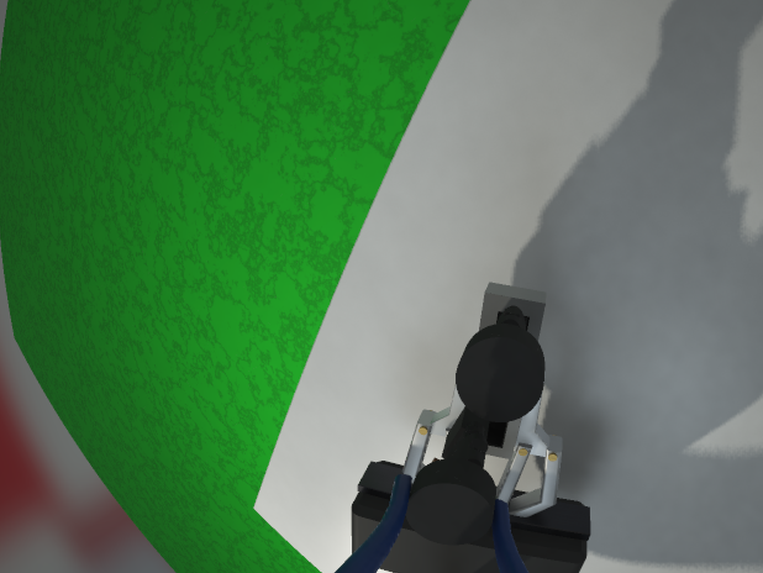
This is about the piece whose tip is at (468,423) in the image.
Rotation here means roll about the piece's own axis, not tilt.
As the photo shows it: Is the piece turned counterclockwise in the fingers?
no
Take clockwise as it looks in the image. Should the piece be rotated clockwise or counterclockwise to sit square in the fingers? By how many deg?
counterclockwise, 8 deg
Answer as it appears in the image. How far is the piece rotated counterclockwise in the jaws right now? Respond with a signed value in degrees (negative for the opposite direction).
-8
